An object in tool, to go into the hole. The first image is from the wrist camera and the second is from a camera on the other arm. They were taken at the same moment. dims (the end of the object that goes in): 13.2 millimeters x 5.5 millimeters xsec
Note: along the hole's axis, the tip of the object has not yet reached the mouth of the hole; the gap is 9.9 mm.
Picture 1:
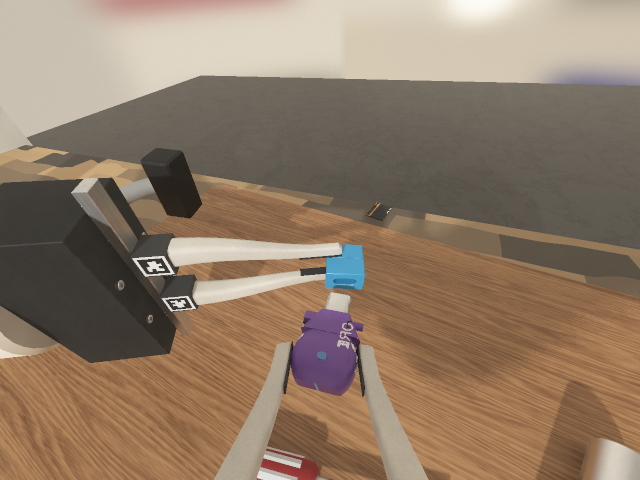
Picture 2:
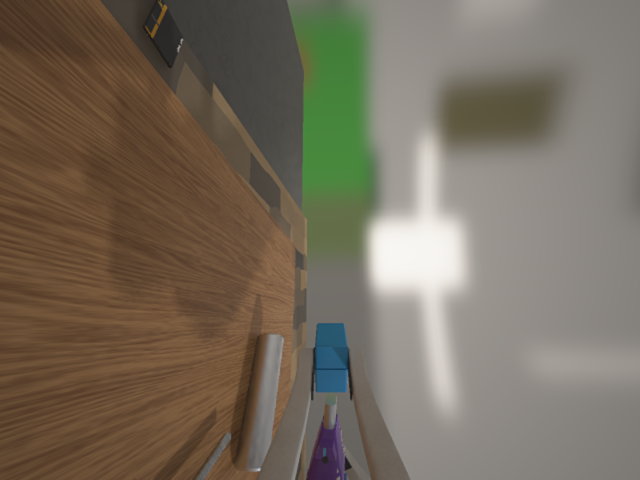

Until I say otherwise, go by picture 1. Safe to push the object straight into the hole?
No. Tilt the object's tail end 13 degrees right and 3 degrees toward the camera, pivoting on its tip. Turn it 6 degrees clockwise, as seen from its tail end. Move the object 2.9 mm right. Then push it straight in.
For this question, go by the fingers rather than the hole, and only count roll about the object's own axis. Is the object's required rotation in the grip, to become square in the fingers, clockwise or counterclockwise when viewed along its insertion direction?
Clockwise
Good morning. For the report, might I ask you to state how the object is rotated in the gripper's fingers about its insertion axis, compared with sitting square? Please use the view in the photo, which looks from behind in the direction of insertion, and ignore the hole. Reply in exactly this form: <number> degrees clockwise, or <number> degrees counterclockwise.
7 degrees counterclockwise
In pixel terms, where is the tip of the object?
(340, 296)
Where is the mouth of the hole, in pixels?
(344, 281)
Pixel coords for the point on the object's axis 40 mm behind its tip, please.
(322, 370)
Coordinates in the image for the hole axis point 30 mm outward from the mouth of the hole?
(346, 330)
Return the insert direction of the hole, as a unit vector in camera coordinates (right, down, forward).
[0.02, -0.70, 0.71]
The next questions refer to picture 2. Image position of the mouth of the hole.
(330, 376)
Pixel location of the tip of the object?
(331, 398)
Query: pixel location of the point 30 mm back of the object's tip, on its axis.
(327, 461)
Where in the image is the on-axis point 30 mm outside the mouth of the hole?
(330, 428)
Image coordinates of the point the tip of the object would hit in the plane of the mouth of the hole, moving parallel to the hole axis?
(331, 380)
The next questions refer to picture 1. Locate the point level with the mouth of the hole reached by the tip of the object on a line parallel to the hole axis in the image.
(339, 281)
